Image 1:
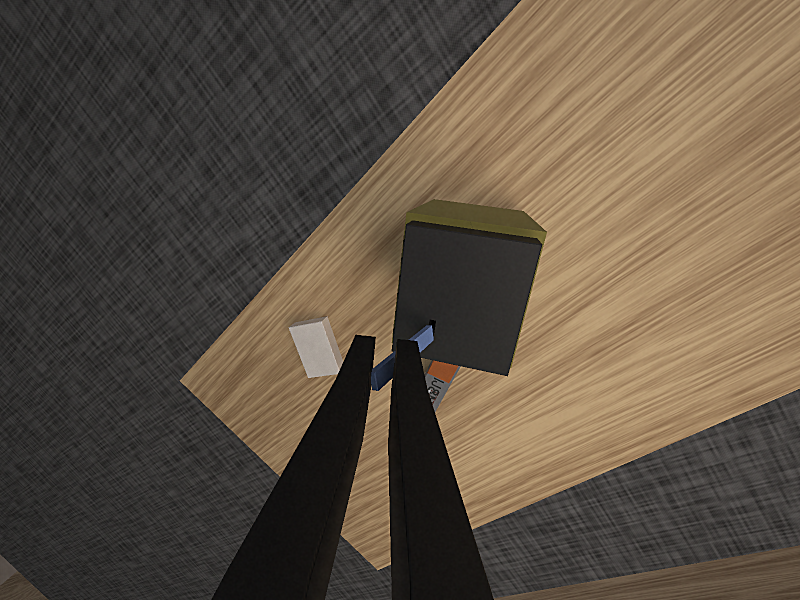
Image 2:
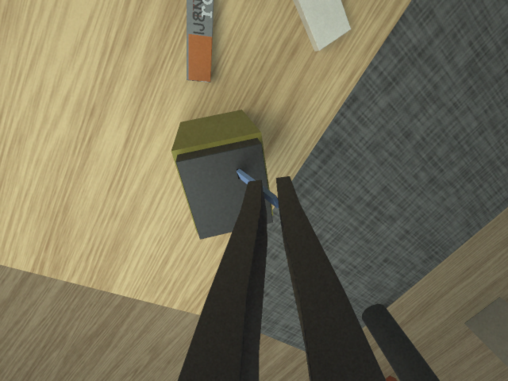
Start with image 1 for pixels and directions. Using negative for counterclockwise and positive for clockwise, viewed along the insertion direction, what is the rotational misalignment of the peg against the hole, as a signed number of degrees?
-16.3°
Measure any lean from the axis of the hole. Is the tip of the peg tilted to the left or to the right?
The tip is tilted to the right.
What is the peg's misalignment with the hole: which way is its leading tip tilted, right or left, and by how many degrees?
Right, 15.7 degrees
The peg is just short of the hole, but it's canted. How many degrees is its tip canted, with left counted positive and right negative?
-15.7°
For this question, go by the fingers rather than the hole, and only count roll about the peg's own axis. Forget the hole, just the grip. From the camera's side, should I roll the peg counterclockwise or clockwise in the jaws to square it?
clockwise
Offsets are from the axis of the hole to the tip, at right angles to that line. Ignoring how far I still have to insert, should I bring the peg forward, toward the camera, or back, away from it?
I should bring it forward.
